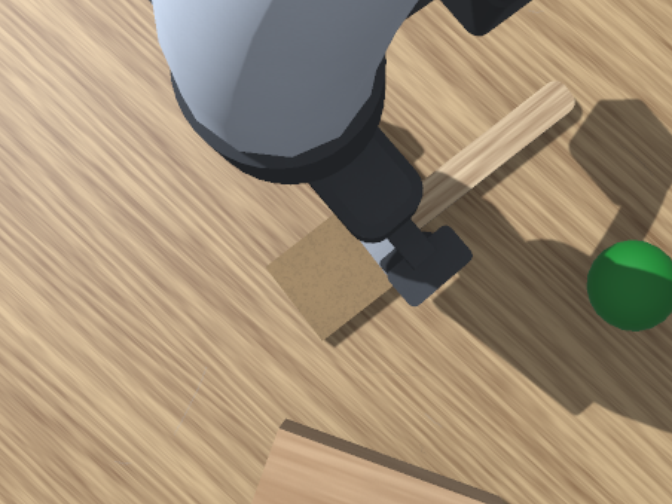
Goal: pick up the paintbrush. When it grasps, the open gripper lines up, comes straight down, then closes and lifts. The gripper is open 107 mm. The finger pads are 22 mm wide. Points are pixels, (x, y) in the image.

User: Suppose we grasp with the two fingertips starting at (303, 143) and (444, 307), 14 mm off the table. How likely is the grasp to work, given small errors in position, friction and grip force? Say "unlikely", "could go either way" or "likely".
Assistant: could go either way
